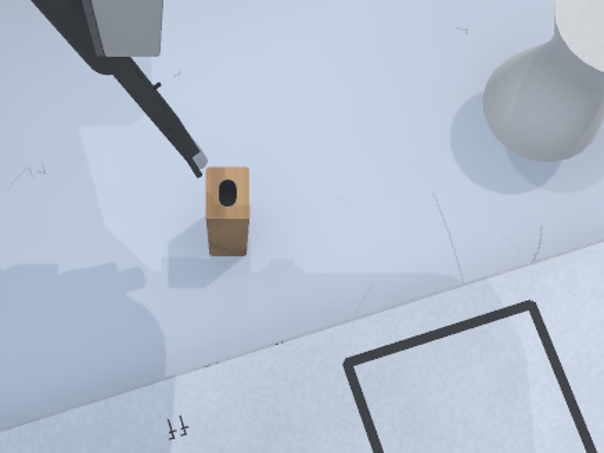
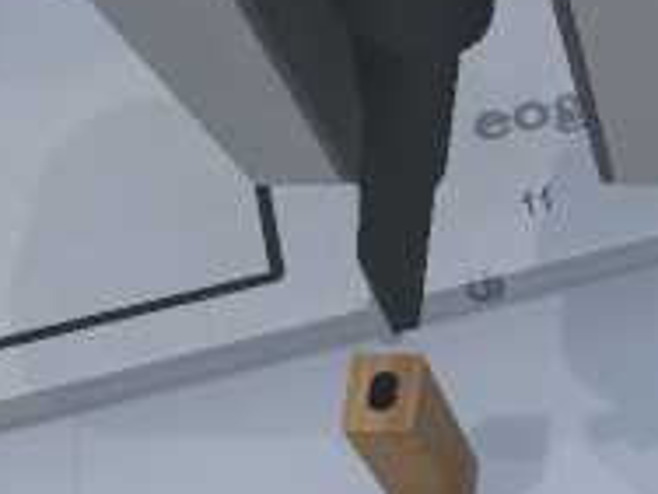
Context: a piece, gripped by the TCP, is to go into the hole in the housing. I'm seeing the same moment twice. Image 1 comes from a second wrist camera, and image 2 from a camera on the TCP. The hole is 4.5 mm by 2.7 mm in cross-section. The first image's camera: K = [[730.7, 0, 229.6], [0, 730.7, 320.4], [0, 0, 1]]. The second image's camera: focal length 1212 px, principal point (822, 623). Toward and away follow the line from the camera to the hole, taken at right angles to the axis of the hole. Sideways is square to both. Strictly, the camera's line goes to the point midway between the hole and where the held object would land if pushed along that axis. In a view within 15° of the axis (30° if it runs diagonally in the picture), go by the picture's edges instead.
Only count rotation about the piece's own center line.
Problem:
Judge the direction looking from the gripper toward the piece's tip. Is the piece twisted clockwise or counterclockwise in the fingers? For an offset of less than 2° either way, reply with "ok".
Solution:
counterclockwise
